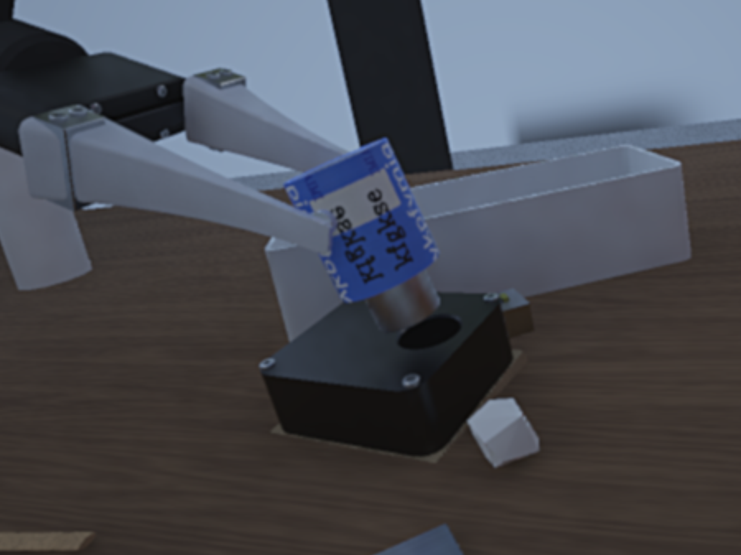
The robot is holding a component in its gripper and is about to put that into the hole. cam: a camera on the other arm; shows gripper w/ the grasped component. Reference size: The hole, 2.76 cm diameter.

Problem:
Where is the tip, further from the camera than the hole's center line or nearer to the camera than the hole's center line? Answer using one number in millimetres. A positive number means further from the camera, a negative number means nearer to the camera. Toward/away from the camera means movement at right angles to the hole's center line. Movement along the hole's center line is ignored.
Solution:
-8
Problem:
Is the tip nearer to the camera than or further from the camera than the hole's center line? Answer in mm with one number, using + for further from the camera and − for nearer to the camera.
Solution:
-8
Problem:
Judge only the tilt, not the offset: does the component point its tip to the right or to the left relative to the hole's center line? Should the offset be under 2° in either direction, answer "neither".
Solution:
Right
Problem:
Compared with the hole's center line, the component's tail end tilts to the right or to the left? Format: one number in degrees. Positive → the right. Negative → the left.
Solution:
-9
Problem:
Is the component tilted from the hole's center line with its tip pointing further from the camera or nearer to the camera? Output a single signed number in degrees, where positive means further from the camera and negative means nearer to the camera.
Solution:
-8
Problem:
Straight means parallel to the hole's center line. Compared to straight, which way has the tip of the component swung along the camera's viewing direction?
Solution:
Toward the camera
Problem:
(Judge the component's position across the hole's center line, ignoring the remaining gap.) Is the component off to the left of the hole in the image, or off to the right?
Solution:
It's off to the left.
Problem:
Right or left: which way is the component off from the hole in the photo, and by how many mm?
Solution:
Left, 6 mm
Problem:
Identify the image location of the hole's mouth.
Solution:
(429, 331)
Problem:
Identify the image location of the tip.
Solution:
(410, 316)
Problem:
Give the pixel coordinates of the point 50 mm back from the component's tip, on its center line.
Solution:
(357, 206)
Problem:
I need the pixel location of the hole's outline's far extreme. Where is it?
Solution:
(425, 317)
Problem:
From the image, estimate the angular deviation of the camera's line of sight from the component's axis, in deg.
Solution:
74°
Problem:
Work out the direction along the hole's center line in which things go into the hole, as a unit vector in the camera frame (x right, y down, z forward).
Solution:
[0.21, 0.93, 0.31]
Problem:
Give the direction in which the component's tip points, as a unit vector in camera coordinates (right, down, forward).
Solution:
[0.39, 0.90, 0.20]
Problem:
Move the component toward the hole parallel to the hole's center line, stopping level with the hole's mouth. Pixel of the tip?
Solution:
(418, 343)
